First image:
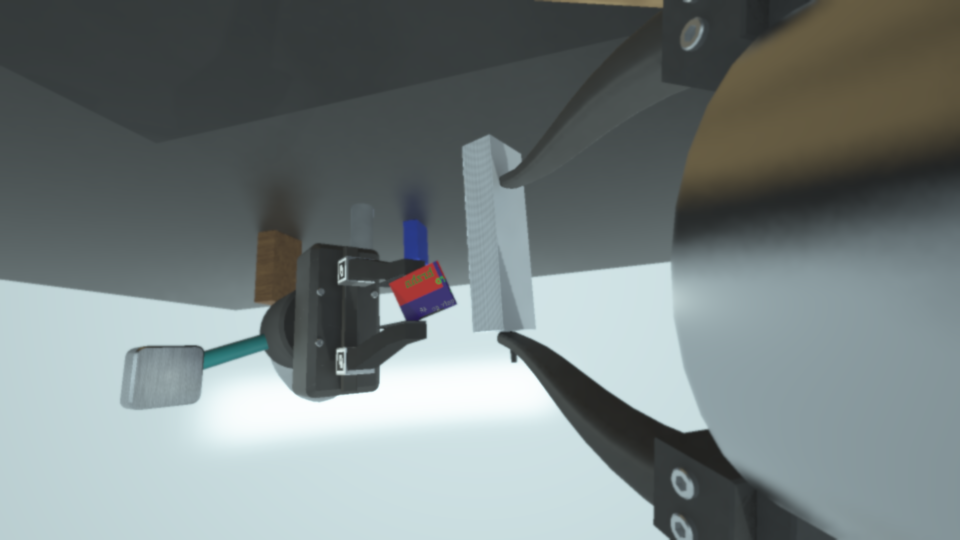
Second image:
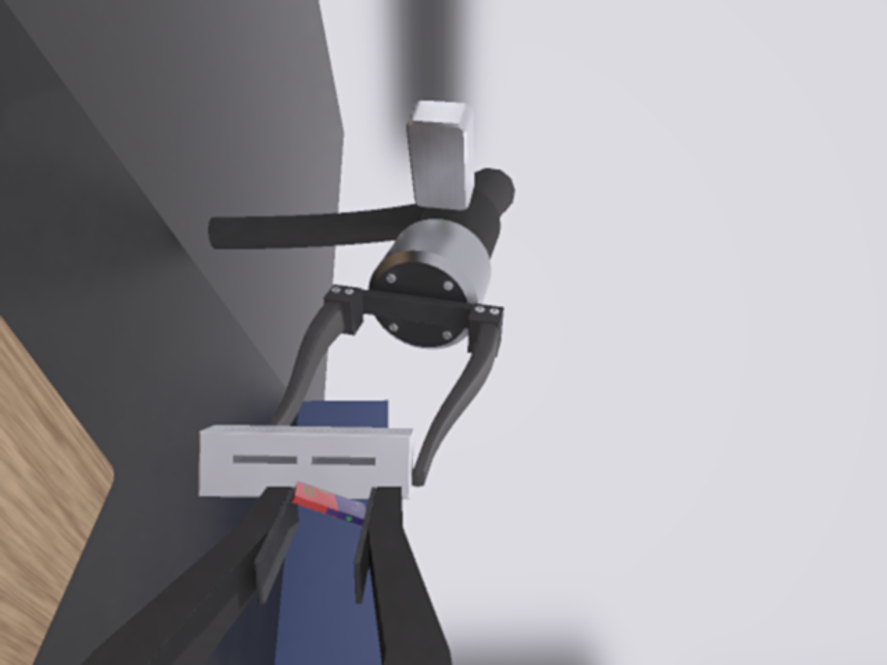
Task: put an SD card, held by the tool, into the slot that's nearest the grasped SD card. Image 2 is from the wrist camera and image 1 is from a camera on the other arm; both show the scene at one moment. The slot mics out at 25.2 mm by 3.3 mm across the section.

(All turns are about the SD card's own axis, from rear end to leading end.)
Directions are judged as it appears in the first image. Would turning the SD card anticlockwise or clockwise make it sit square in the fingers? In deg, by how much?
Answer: clockwise, 21°

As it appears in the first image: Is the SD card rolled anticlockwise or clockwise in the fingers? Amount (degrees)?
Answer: anticlockwise, 21°
